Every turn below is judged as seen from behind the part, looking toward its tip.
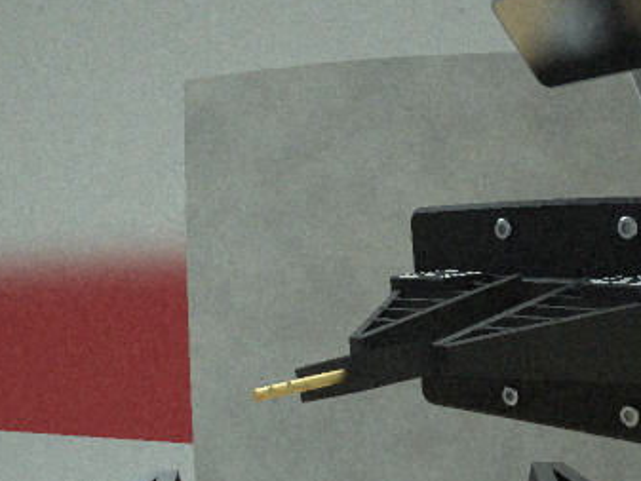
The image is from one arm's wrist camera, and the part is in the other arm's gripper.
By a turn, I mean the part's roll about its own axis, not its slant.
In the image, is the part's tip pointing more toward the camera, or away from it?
Toward
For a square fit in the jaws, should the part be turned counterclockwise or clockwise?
Counterclockwise
